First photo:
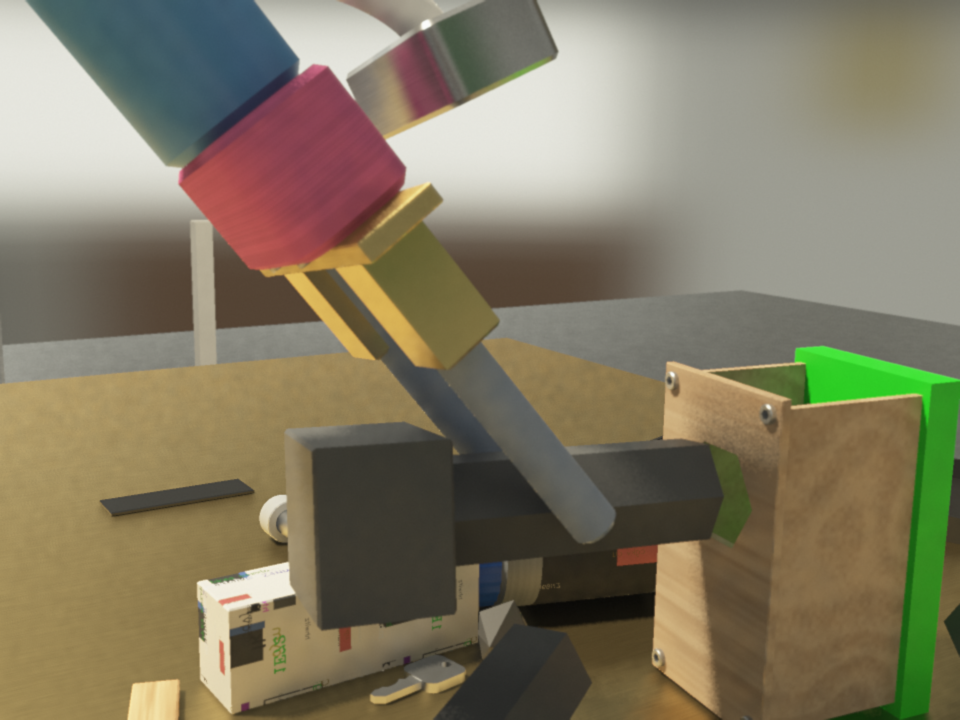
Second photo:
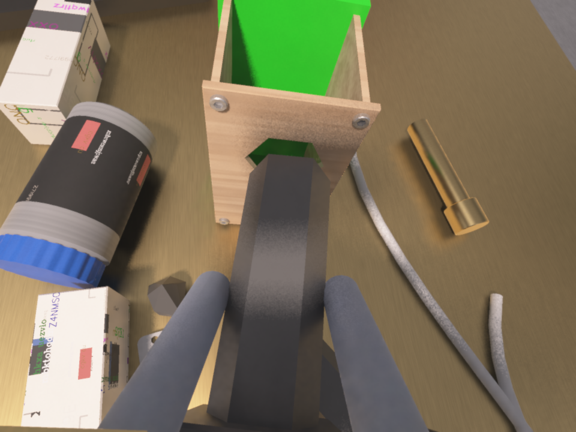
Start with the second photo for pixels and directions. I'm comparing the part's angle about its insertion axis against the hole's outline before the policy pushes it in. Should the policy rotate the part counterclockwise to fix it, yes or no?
No.

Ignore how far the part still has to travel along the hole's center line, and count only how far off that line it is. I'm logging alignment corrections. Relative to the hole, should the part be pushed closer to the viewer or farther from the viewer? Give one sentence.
It should be pushed farther from the viewer.

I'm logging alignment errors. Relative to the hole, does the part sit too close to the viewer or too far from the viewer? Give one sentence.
It sits too close to the viewer.

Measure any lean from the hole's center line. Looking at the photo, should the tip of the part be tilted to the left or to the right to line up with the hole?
To the left.

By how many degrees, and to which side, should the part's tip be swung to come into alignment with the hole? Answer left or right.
5 degrees, left

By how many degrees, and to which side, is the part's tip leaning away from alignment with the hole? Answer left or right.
5 degrees, right

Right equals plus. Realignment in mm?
-2 mm

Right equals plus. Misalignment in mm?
2 mm

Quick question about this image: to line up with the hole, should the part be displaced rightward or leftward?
It should be displaced leftward.
